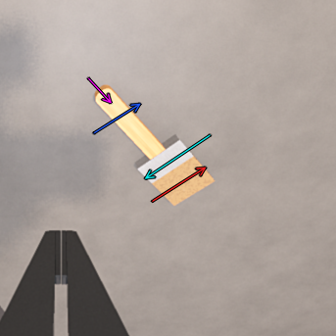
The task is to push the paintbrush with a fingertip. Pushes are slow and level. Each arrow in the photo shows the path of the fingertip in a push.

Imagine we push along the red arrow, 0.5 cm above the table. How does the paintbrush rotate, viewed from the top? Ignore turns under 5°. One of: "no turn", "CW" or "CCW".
CCW
